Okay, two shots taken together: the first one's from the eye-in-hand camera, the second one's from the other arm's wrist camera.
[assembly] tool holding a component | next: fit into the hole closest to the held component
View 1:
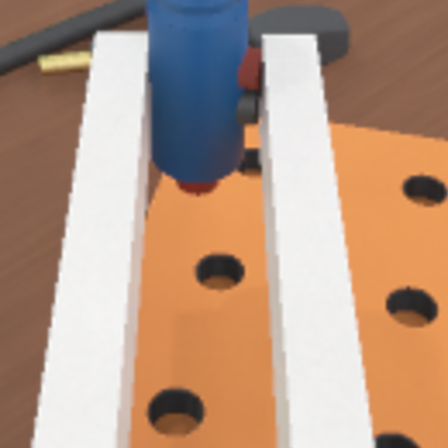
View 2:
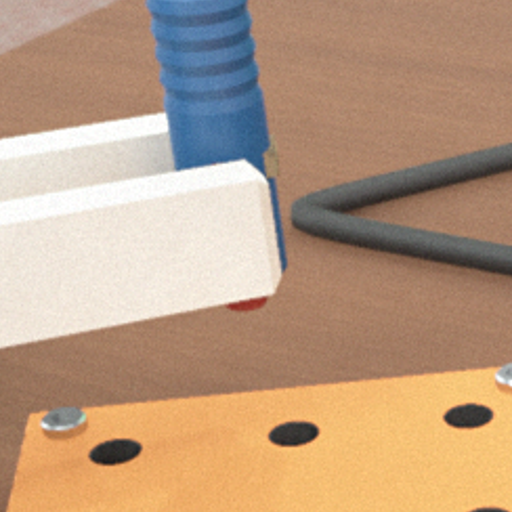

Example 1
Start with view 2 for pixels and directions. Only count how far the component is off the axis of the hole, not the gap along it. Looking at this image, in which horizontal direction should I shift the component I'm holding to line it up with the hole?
To the right.
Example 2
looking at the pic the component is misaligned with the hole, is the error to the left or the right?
to the left
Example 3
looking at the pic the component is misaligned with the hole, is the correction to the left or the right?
to the right
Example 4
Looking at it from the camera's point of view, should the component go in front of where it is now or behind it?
front
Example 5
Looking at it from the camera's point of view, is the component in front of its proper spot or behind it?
behind
